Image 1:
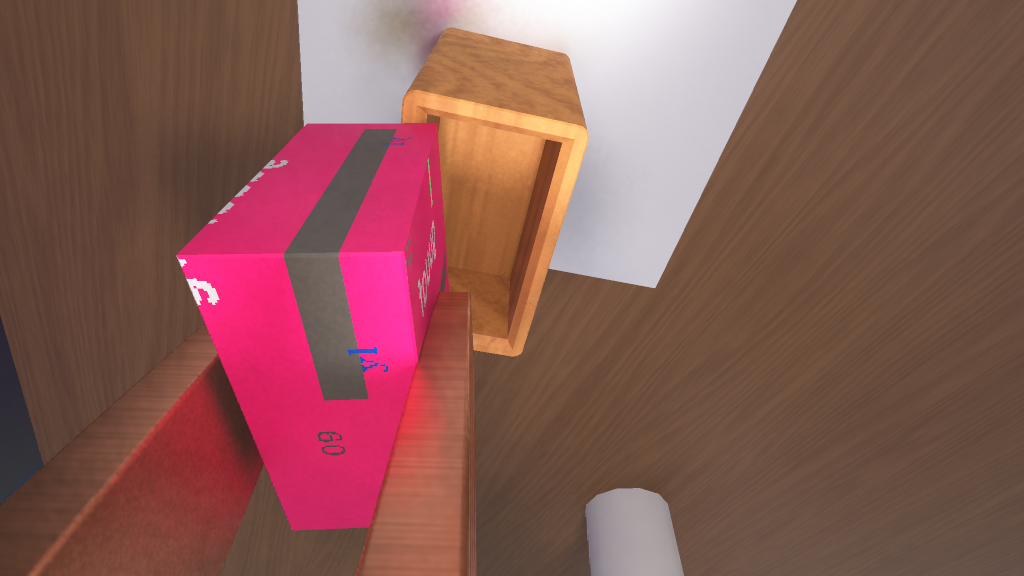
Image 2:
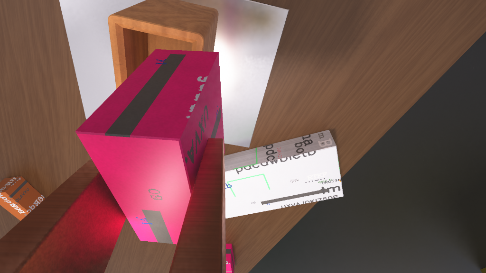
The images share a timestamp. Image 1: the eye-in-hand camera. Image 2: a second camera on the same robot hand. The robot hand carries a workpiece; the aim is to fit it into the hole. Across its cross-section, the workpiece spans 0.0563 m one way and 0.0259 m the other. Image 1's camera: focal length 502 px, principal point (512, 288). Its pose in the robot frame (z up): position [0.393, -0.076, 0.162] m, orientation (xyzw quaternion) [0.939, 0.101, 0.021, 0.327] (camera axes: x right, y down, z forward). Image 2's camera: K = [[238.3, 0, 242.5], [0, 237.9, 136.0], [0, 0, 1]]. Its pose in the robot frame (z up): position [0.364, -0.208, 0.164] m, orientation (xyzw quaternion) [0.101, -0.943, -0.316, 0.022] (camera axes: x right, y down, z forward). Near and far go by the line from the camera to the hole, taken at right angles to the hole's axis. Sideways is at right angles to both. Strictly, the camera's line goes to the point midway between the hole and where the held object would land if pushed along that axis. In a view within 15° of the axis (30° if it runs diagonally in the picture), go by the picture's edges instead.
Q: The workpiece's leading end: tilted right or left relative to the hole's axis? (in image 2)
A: Right
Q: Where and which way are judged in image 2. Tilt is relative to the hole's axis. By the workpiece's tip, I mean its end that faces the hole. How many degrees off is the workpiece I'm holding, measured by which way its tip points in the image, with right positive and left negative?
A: 2°
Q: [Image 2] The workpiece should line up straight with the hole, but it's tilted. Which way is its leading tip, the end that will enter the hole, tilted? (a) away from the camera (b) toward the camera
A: b
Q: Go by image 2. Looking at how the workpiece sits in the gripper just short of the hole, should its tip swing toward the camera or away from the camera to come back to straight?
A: Its tip should swing 6° away from the camera.
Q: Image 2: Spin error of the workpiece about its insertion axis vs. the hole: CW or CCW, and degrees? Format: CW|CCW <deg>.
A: CCW 11
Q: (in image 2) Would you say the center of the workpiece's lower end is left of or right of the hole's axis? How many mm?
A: Right, 17.7 mm
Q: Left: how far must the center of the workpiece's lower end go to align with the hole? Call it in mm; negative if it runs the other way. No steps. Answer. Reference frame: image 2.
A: 17.7
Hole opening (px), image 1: (472, 249)
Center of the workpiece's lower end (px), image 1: (390, 244)
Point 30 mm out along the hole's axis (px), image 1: (459, 335)
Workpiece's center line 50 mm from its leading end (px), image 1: (340, 406)
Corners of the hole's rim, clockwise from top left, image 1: (425, 117), (562, 146), (507, 344), (404, 327)
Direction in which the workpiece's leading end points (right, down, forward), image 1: [-0.05, -0.56, 0.83]
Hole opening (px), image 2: (157, 99)
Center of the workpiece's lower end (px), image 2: (195, 108)
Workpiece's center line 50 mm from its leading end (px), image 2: (157, 195)
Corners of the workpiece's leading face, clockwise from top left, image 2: (155, 48), (218, 51), (224, 151), (179, 148)
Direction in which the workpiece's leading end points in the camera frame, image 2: [0.10, -0.65, 0.75]
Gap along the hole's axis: 3.1 mm
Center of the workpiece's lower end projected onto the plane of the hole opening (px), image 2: (196, 105)
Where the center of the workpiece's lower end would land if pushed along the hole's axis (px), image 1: (393, 237)
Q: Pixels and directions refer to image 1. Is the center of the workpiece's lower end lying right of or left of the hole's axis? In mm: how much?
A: Left, 18.9 mm
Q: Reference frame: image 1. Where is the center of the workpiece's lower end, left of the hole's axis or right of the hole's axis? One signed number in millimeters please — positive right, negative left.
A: -18.9
